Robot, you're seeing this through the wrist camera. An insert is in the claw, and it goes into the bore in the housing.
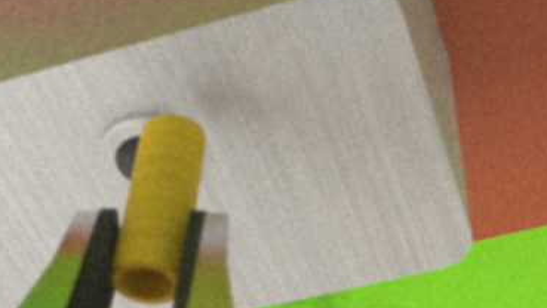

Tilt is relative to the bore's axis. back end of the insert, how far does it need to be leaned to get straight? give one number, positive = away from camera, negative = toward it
-9.3°

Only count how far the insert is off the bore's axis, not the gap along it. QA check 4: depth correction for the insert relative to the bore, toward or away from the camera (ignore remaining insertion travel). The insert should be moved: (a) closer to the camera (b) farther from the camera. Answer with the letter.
b

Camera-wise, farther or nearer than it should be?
Nearer

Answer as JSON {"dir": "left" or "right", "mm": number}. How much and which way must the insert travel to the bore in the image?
{"dir": "left", "mm": 3}
